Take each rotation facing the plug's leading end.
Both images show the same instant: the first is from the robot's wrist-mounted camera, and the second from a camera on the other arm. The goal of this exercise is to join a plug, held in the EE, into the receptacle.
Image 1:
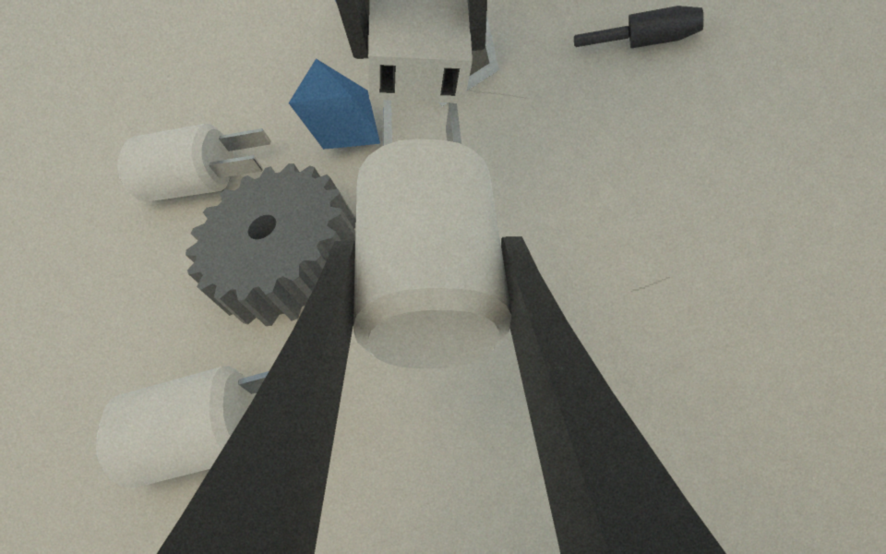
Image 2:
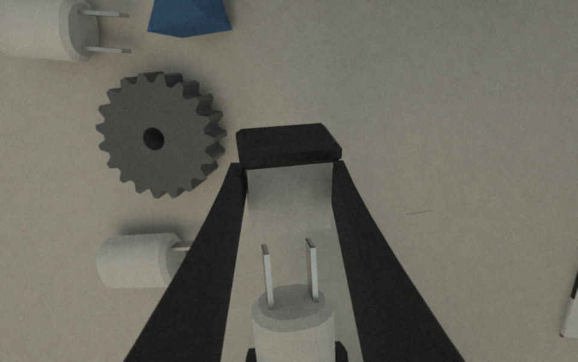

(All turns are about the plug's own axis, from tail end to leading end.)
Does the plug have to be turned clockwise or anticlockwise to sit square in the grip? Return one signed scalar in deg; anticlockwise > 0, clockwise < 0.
-6
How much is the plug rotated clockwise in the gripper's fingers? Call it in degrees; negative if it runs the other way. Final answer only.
-6
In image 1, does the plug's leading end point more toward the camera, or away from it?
Away
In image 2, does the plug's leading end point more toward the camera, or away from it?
Toward
